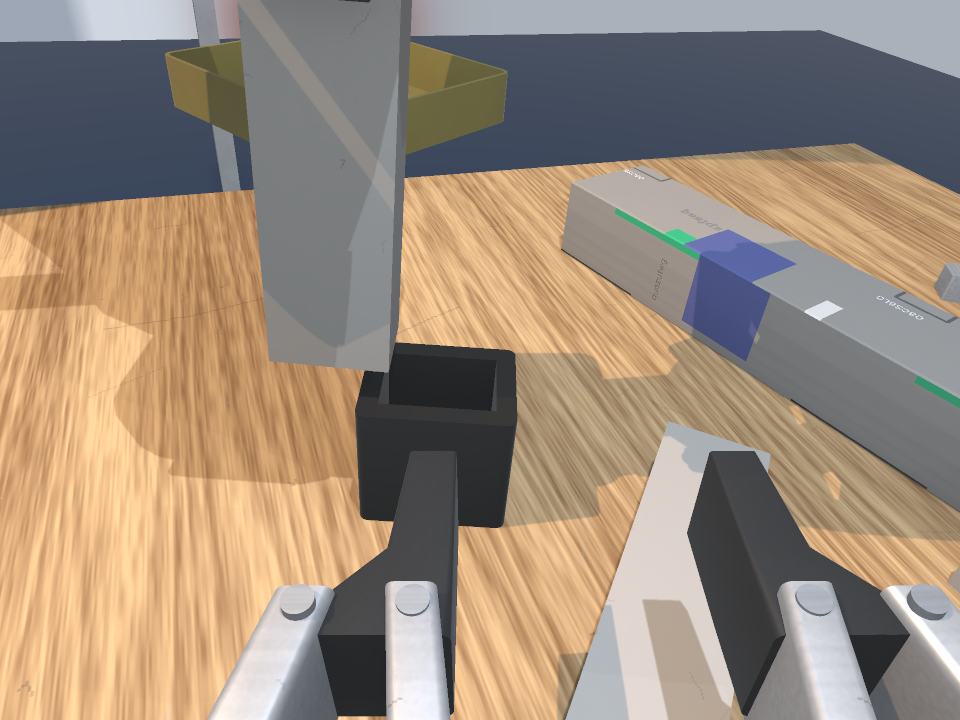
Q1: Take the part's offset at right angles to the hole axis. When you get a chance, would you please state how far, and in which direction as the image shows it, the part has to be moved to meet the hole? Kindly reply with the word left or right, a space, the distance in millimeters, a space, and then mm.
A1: right 25.7 mm

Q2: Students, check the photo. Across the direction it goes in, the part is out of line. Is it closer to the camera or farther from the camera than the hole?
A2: Farther

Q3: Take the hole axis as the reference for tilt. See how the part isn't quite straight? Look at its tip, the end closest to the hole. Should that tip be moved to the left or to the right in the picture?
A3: Right

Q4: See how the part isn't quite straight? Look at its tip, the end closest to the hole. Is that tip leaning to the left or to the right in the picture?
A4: Left
